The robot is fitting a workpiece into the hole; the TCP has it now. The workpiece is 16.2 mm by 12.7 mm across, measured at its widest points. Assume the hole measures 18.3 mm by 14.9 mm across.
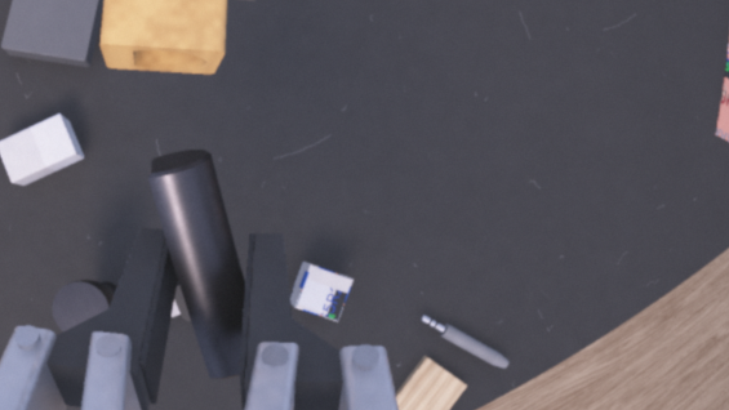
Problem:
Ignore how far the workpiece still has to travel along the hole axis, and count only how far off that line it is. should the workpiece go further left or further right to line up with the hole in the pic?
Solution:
further left

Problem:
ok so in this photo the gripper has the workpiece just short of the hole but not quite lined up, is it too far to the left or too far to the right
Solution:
too far to the right

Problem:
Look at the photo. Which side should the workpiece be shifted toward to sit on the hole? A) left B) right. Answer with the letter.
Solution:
A

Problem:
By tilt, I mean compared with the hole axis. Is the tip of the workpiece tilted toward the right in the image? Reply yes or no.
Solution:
no

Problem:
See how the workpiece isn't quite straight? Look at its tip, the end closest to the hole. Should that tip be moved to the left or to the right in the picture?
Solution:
Right

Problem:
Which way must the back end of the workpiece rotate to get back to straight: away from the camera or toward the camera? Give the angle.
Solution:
Toward the camera, 15.5°
